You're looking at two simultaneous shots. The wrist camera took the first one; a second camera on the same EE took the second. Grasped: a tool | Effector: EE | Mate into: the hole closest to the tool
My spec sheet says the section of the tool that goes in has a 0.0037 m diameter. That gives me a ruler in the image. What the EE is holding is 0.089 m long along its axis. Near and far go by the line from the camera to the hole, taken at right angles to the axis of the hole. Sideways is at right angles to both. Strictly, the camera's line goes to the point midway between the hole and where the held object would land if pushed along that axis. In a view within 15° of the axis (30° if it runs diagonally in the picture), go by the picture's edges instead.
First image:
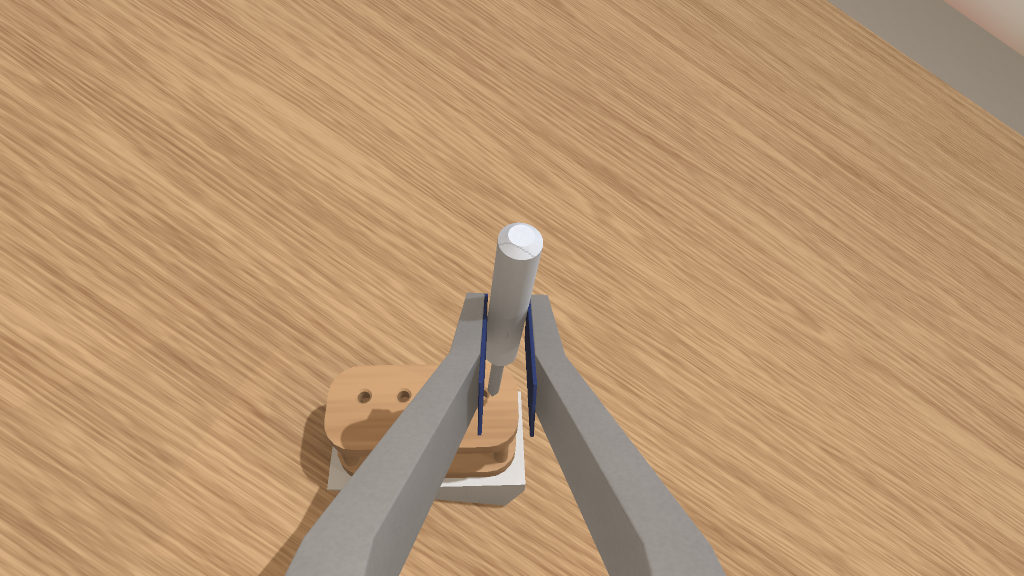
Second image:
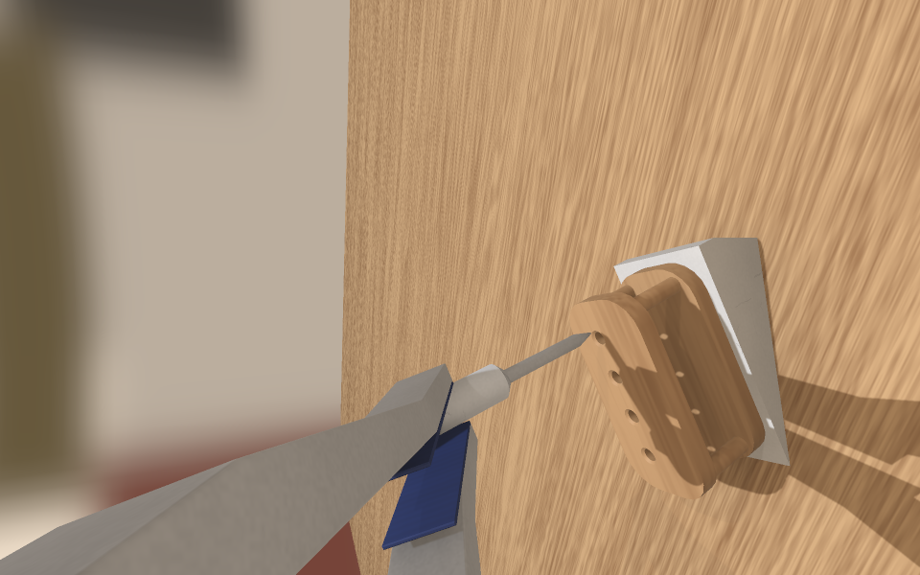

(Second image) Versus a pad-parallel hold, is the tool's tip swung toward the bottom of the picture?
yes
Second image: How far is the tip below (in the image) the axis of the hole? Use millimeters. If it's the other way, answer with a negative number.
-3
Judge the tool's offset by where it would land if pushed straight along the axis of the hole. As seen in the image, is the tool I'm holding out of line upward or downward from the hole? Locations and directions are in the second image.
upward
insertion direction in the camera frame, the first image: [-0.04, 0.58, 0.81]
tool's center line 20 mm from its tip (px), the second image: (538, 360)
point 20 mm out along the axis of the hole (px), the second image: (546, 369)
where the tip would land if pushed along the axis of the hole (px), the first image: (492, 400)
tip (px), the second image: (590, 333)
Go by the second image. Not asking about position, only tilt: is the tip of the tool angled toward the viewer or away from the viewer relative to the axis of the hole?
away
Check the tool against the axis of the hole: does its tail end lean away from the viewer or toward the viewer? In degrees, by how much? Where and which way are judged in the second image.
5° toward
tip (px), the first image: (492, 395)
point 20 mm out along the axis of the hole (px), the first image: (481, 364)
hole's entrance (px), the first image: (481, 394)
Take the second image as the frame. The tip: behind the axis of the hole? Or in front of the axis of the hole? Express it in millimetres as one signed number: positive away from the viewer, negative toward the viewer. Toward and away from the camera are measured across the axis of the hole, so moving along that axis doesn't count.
-3
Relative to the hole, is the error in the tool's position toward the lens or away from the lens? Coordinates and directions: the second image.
Toward the lens
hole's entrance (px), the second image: (598, 339)
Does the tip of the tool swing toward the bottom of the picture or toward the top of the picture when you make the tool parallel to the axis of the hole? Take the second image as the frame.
up
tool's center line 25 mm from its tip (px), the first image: (498, 363)
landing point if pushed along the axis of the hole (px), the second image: (598, 328)
